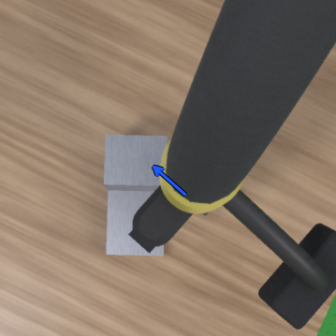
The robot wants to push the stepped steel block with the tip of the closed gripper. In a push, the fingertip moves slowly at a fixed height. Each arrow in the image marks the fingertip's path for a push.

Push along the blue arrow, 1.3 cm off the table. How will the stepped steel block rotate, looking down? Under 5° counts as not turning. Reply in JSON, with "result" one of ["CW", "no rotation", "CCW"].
{"result": "CCW"}
